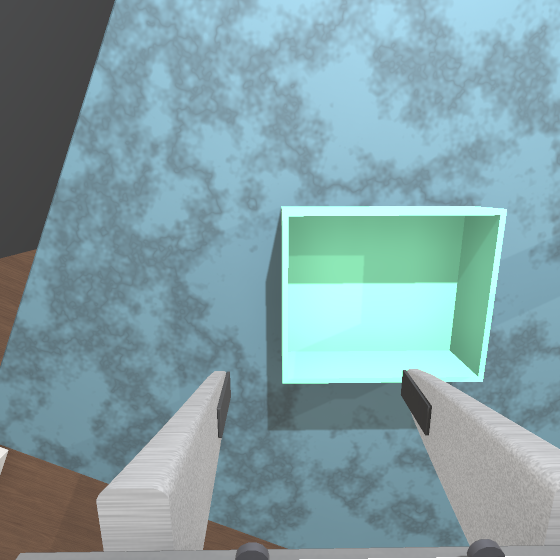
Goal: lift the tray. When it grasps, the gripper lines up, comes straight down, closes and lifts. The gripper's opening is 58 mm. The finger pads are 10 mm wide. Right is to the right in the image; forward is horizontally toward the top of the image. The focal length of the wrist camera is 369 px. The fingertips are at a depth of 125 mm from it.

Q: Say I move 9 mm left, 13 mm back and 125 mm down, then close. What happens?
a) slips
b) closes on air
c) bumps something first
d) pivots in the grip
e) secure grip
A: b

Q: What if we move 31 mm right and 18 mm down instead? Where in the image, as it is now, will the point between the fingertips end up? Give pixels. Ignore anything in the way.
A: [392, 358]

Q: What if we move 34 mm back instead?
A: [313, 469]
